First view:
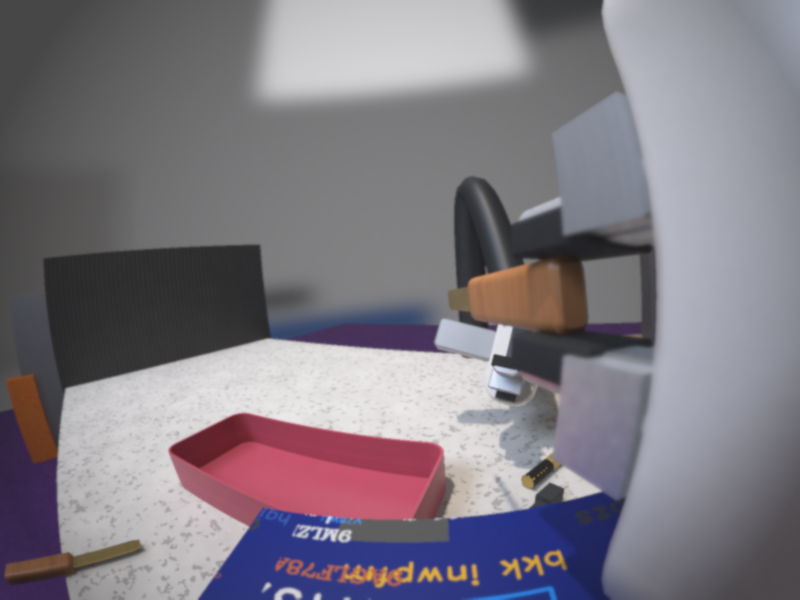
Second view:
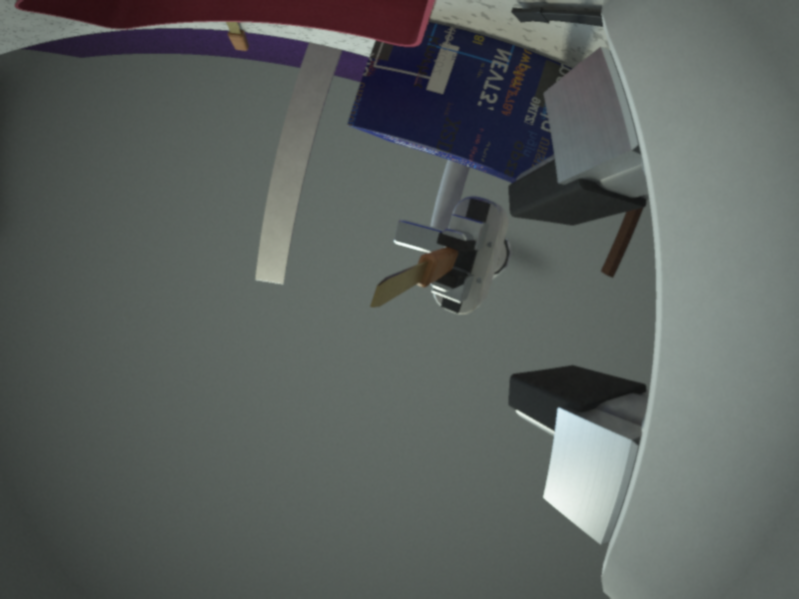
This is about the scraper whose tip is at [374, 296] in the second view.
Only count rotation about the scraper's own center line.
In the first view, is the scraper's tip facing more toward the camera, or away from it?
Away

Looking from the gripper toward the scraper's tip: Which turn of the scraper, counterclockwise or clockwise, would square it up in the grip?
Clockwise
